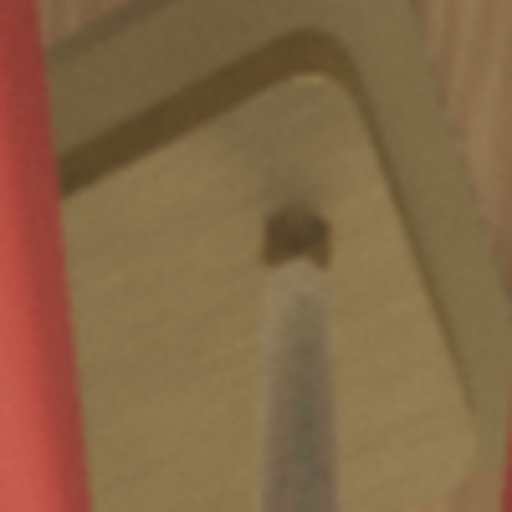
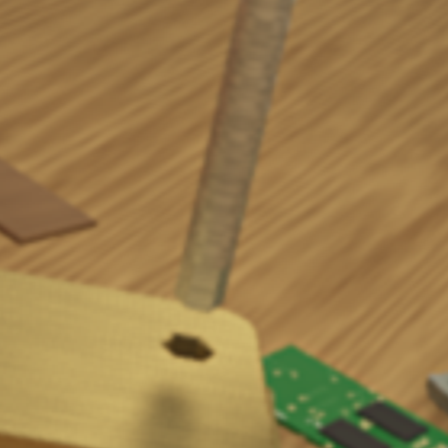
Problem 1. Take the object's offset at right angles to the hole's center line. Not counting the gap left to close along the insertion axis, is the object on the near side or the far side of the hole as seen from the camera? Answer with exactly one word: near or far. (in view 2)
near
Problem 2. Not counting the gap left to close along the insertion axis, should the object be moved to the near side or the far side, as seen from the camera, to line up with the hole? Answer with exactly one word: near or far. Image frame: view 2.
far
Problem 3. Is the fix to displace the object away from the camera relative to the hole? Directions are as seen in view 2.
Yes
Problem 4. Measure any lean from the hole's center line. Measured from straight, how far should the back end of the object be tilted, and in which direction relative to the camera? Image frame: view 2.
3°, away from the camera
